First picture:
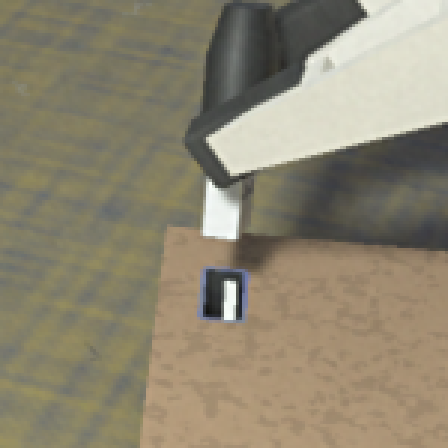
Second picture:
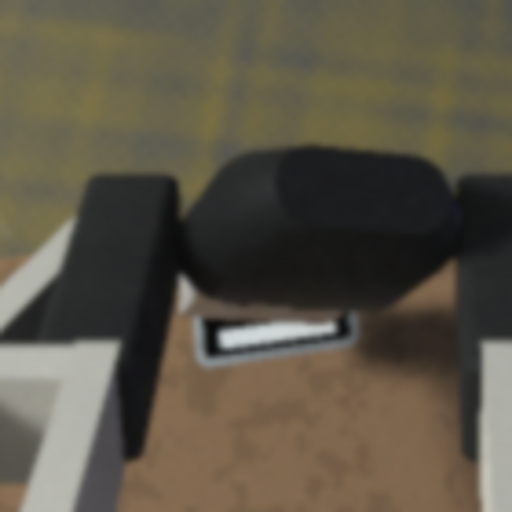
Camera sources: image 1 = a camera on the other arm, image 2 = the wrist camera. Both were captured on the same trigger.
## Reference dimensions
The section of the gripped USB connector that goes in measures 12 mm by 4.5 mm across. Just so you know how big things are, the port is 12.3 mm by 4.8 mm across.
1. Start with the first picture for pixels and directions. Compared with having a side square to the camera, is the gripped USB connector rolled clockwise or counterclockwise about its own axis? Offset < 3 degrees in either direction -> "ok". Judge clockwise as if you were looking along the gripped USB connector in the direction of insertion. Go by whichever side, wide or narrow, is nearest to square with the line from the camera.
clockwise
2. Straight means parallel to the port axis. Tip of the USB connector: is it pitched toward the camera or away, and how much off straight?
Toward, 19°
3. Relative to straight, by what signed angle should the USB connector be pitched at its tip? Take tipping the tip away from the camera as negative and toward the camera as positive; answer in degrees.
-19°
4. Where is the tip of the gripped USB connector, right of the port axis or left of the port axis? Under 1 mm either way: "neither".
neither
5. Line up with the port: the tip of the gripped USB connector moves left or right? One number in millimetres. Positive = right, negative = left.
+0.3
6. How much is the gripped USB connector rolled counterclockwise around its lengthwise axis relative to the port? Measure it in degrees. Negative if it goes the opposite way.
-8
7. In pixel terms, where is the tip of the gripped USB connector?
[226, 231]
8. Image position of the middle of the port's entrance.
[223, 294]
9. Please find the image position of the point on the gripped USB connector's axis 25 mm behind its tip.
[245, 36]
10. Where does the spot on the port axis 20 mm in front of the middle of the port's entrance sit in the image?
[235, 156]
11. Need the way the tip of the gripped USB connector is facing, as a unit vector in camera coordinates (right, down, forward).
[-0.08, 0.99, 0.09]
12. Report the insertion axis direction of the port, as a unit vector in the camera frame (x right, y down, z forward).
[-0.02, 0.91, 0.41]
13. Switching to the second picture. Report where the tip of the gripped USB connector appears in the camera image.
[255, 292]
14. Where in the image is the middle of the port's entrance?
[275, 319]
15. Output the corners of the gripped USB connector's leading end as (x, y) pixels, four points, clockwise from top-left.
[182, 258], [329, 269], [327, 326], [178, 316]
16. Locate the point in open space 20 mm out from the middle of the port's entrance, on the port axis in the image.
[254, 266]
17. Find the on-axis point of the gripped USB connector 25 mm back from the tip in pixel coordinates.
[346, 206]
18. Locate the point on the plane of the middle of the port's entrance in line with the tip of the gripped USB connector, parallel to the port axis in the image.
[265, 316]
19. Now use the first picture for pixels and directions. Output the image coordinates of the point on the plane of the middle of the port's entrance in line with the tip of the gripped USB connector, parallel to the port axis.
[220, 297]
